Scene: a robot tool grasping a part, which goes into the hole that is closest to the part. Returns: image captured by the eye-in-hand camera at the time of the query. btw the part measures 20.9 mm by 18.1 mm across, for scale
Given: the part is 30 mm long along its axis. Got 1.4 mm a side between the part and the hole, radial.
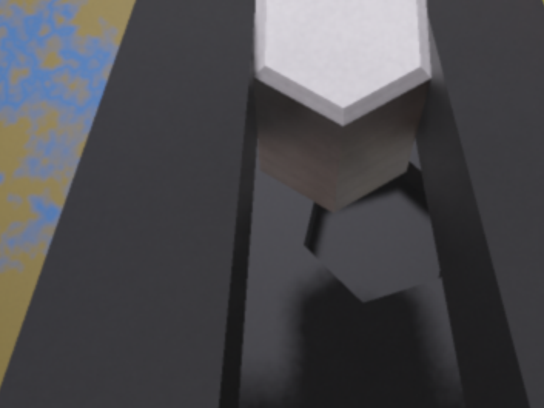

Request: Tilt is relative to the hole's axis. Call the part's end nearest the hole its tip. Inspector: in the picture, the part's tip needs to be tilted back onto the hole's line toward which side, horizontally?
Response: Right
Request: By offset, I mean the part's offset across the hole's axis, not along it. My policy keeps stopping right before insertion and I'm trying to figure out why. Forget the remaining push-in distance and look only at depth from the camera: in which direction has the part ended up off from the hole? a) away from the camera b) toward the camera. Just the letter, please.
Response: a
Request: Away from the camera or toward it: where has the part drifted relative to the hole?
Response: Away from it
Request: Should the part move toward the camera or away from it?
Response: toward
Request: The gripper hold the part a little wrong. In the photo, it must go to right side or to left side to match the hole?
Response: Right side
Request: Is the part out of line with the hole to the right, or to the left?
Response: left
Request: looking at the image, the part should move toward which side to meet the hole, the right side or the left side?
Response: the right side
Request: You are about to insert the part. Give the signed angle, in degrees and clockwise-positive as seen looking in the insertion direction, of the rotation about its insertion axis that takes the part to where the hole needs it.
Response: +13°
